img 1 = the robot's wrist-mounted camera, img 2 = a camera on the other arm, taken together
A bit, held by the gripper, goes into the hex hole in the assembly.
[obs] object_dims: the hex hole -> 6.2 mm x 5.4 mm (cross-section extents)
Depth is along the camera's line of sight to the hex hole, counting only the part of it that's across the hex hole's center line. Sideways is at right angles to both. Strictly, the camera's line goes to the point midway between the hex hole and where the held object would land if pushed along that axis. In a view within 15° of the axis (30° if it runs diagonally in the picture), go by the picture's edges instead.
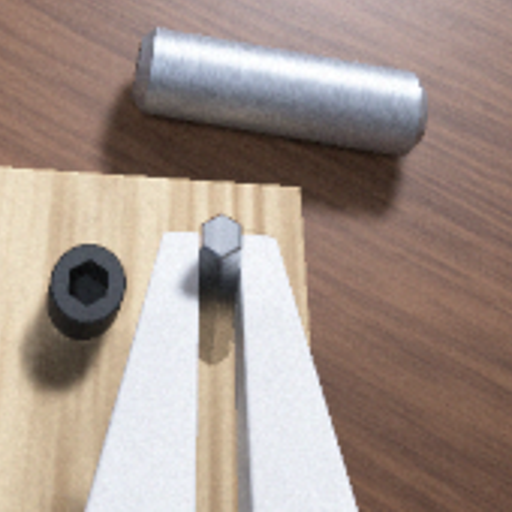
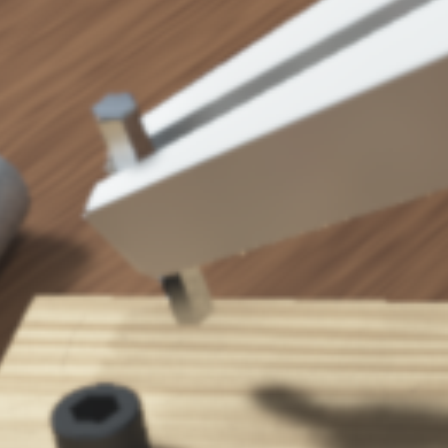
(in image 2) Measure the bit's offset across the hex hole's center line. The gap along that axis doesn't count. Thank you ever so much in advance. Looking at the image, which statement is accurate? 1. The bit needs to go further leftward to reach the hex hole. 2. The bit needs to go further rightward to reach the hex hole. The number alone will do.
1

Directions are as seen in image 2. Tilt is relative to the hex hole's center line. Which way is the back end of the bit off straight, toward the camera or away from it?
Toward the camera, by 5°.

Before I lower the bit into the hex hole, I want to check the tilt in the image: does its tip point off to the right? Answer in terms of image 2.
Yes

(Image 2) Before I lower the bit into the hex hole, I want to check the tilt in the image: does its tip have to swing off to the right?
No

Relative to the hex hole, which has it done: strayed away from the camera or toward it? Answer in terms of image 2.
away
